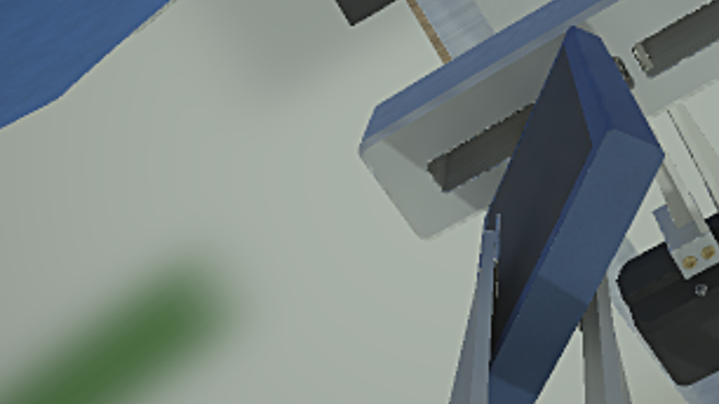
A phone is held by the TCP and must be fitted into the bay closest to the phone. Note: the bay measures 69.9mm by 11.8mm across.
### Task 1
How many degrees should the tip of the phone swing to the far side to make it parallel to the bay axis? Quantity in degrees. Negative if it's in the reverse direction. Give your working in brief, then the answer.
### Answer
If it were straight, the phone would be seen about 21° from end-on
It's seen about 17° from end-on
Its back end leans 21 - 17 = 4° to the near side, so its tip points to the far side
Final answer: -4

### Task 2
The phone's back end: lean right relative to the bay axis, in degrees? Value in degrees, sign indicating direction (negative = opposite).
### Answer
-2

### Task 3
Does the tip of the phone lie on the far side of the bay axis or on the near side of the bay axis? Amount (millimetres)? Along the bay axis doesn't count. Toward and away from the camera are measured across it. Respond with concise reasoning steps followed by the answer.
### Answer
Tip at [541, 133], bay at [529, 126]
Gap along the axis ≈ 3.1 mm
Pushed straight in, it lands at [540, 129]
Its miss has a component of 5.1 px to the far side
Scale that way ≈ 3.01 px/mm
Offset = 5.1 / 3.01 = 1.7 mm
Final answer: 1.7 mm to the far side

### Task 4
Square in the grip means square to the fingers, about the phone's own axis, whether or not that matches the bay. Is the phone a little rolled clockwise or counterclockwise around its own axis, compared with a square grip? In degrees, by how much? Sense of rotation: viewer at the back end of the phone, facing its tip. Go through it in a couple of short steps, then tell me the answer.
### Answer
Across its tip, its midline runs from [525, 126] to [557, 140]
Square in the fingers, that would run from [523, 132] to [559, 134]
So it's rolled about 20° clockwise
Final answer: 20 deg clockwise

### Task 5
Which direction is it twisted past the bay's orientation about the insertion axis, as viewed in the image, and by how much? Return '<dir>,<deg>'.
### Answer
counterclockwise,36

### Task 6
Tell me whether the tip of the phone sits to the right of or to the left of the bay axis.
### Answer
right

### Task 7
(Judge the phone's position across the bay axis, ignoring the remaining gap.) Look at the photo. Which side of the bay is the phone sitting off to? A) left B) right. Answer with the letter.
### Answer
B

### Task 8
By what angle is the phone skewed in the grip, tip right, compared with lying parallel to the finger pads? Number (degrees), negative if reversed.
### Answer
1

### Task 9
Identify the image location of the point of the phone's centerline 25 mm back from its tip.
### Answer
[543, 158]

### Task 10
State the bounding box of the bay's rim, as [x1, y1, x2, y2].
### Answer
[424, 54, 636, 194]

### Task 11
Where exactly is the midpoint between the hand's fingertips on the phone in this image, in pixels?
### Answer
[539, 249]

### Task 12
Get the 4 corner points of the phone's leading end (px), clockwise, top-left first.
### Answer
[570, 24], [603, 38], [514, 234], [482, 221]

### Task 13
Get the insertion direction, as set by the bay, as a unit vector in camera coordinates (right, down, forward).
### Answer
[0.02, -0.39, 0.92]

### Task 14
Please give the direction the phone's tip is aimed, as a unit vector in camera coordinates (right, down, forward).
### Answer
[0.07, -0.32, 0.94]

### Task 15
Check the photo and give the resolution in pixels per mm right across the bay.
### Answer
3.2

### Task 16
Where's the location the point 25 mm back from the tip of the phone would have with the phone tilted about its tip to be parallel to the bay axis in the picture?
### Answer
[546, 164]
